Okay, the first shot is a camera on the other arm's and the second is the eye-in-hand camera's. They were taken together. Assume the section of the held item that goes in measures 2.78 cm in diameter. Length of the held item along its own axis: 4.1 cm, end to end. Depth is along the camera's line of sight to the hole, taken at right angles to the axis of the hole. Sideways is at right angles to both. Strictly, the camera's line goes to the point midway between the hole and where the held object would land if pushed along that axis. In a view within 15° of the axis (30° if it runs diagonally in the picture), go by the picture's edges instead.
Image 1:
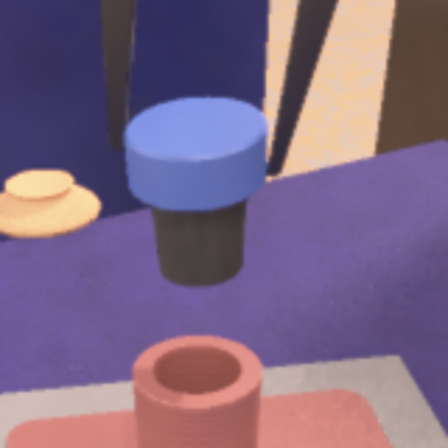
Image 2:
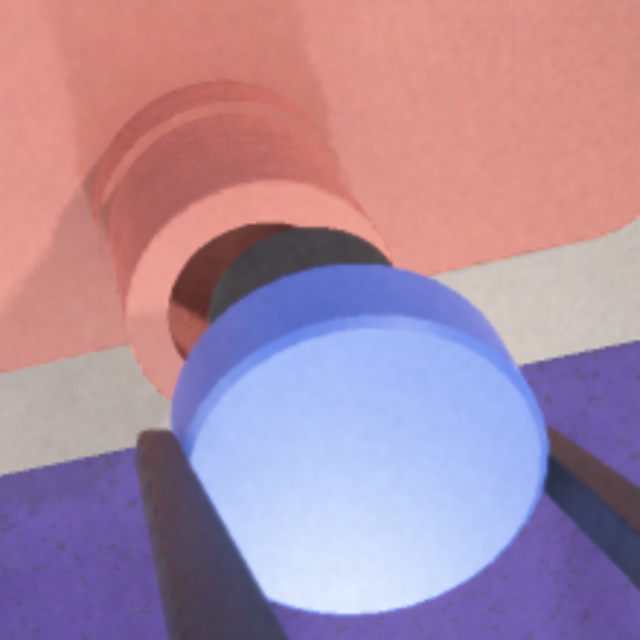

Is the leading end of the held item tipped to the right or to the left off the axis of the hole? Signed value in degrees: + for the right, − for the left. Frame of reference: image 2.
3

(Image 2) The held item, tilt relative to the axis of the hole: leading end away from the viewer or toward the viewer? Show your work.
Leading end at [305, 314]
30 mm back along its center line: [342, 427]
If it were straight, that would be at [354, 411]
The difference has a component of 10.3 px away from the viewer
At about 7.64 px/mm, that's 10.3 / 7.64 = 1.3 mm
Its back end leans asin(1.3 / 30) = 2° that way, so its leading end points toward the viewer
=> toward

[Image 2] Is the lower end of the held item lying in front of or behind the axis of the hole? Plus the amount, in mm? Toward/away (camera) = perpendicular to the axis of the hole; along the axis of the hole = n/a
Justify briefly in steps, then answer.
Image 2: leading end at [305, 314], hole at [261, 309]
Image 1: leading end at [201, 264], hole at [197, 369]
Let g be the gap along the axis, d the offset away from image 2's camera, and s the offset to the right in image 2
s ≈ 5.2 mm
In image 2 it looks 2.9 mm out along the axis: 0.4 g + 0.91 d - 0.03 s = 2.9
In image 1 it looks 30.9 mm out along the axis: 0.84 g - 0.5 d + 0.2 s = 30.9
Solving: g = 29.8 mm, d = -9.7 mm
=> in front, 9.7 mm
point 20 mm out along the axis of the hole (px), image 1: [197, 311]
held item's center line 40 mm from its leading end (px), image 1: [195, 129]
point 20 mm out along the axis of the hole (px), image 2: [283, 361]
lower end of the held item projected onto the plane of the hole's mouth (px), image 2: [268, 242]
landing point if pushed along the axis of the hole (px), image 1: [200, 350]
